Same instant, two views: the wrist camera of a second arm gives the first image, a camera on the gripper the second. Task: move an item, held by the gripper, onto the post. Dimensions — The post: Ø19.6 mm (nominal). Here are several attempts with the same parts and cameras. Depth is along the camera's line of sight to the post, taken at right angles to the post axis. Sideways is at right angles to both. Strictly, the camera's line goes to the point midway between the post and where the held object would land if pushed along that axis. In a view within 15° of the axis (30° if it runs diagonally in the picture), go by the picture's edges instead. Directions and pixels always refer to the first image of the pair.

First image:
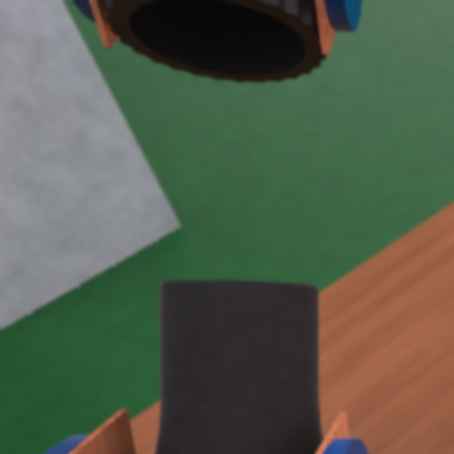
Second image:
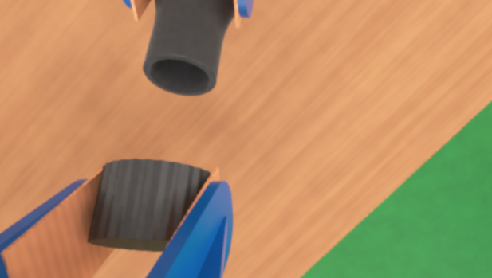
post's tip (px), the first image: (241, 284)
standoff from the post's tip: 31 mm

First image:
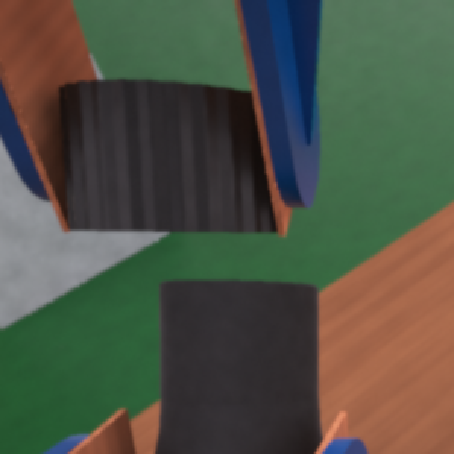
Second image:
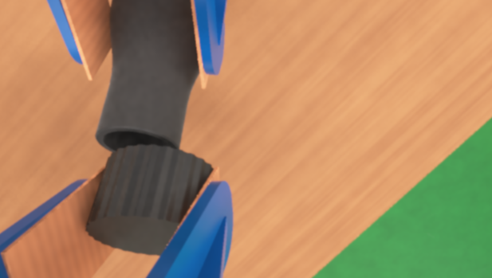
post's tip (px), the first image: (241, 284)
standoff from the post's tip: 7 mm

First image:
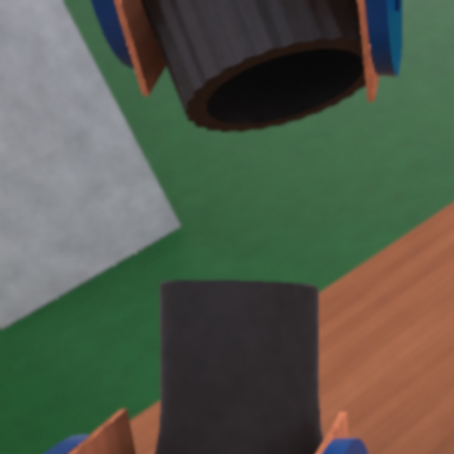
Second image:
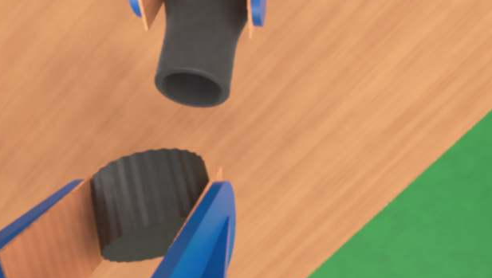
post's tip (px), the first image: (241, 284)
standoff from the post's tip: 25 mm

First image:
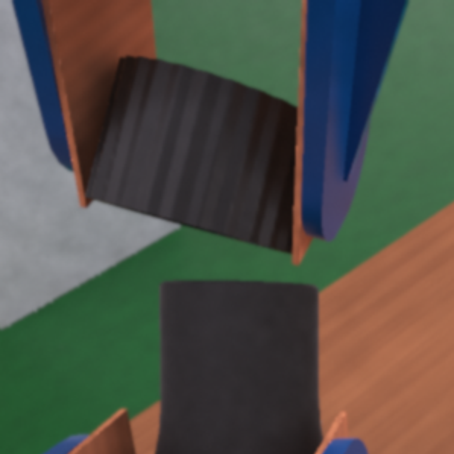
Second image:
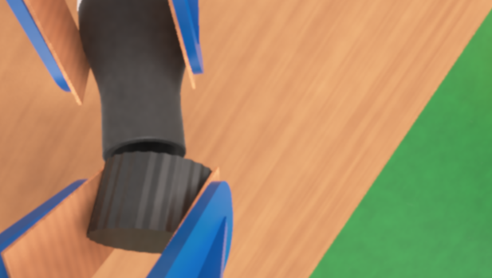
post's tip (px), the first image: (241, 284)
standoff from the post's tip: 7 mm

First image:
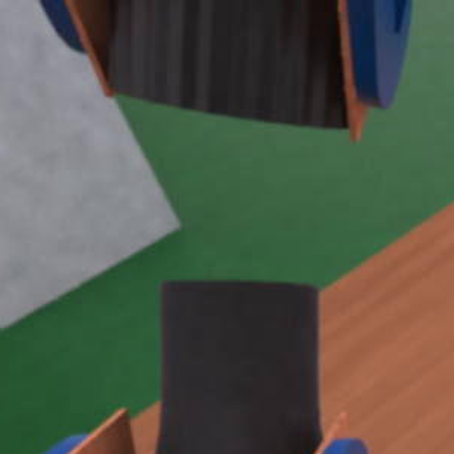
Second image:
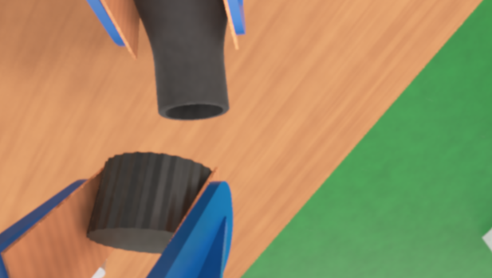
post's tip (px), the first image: (241, 284)
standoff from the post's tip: 19 mm

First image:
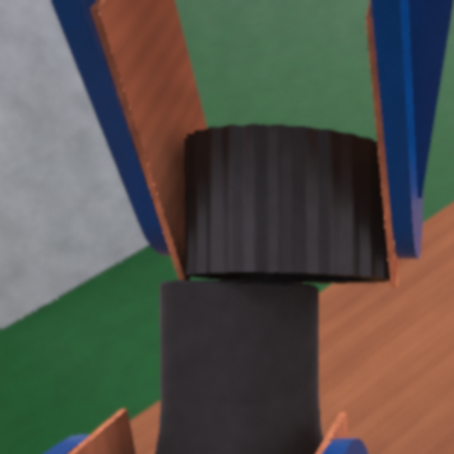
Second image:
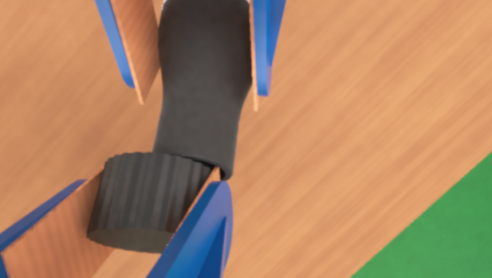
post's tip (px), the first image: (241, 284)
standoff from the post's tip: 1 mm
